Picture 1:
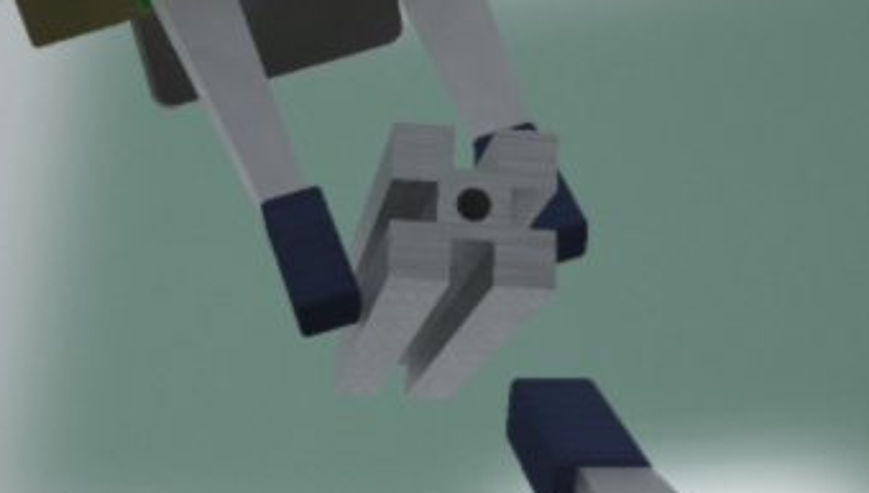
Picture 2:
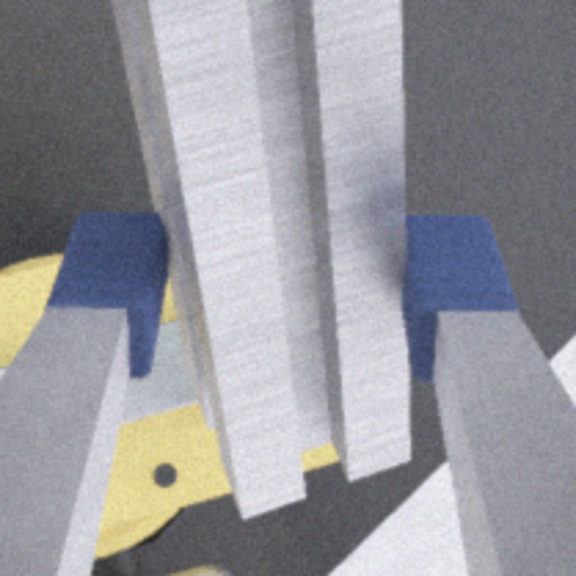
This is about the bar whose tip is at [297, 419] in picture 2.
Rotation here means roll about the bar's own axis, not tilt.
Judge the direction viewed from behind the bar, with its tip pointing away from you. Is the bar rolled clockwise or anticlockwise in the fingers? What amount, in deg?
20 degrees anticlockwise

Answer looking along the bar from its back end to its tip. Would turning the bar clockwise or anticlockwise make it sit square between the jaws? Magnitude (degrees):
20 degrees clockwise
